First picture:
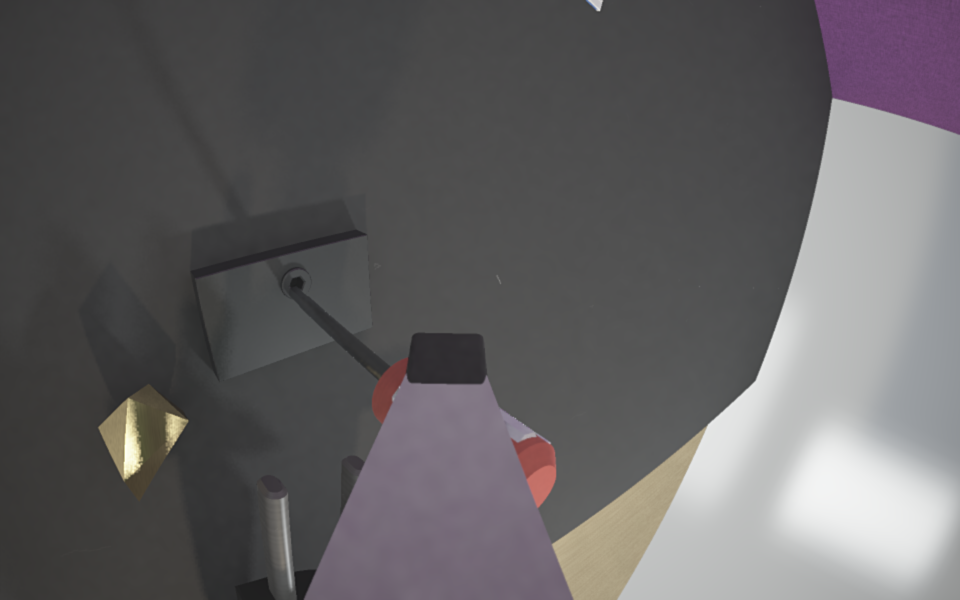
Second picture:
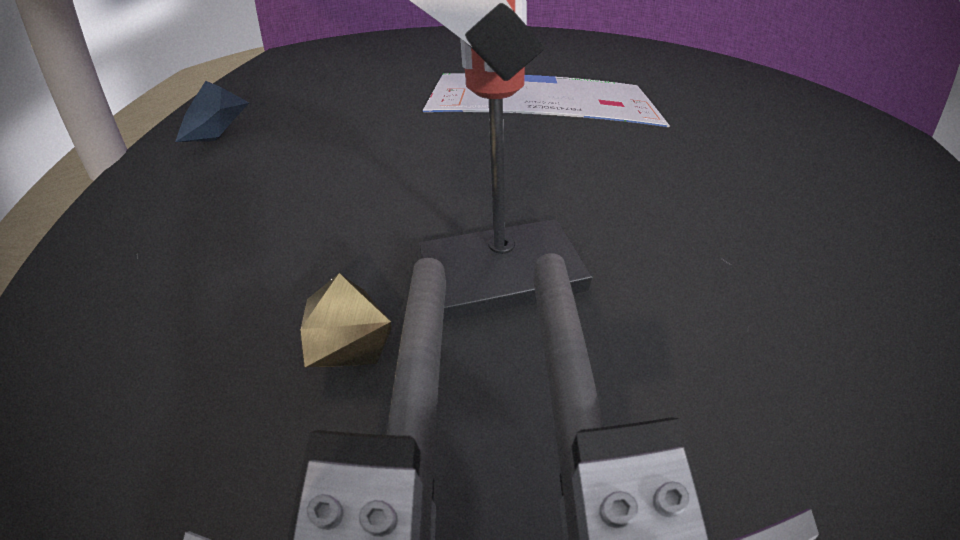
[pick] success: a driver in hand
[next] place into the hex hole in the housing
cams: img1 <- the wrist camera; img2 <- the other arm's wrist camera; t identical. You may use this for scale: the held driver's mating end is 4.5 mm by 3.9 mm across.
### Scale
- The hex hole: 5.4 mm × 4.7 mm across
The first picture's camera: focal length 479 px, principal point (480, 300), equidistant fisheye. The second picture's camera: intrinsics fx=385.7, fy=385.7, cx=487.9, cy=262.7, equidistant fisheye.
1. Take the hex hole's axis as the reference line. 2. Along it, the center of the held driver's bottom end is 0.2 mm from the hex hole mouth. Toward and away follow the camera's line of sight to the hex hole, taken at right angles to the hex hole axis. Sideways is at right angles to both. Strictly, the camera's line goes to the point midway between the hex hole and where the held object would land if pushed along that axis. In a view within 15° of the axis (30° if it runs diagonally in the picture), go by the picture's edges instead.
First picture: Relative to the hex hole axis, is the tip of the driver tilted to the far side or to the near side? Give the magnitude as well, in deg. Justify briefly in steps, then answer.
Tip at (294, 292)
50 mm back along its center line: (366, 357)
If it were straight, that would be at (372, 354)
The difference has a component of 3.7 px to the near side
At about 2.91 px/mm, that's 3.7 / 2.91 = 1.3 mm
Its tail end leans asin(1.3 / 50) = 1° that way, so its tip points to the far side
Final answer: Far side, 1 degree

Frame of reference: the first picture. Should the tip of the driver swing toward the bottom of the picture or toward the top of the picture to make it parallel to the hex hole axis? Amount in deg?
Down, 2 degrees
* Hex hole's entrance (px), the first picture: (297, 284)
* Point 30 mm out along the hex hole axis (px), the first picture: (339, 316)
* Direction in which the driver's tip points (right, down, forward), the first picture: [-0.66, -0.34, 0.67]
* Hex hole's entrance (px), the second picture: (501, 241)
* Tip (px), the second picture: (499, 245)
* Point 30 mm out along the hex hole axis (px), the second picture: (503, 180)
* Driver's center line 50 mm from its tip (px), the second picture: (496, 135)
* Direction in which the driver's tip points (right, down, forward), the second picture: [0.04, 0.70, 0.71]
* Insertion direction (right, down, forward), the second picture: [0.00, 0.71, 0.71]
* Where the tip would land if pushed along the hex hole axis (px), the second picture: (499, 246)
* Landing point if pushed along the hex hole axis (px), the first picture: (293, 291)
